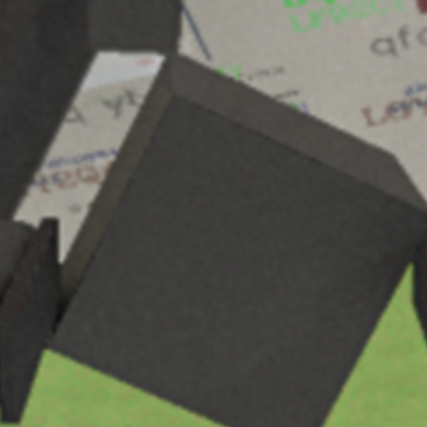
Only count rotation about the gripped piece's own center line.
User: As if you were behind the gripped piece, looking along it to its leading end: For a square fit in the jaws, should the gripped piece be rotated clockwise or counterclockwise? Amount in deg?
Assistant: 27 degrees counterclockwise
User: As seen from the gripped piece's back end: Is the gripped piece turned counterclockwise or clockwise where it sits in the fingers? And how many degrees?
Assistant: 27 degrees clockwise
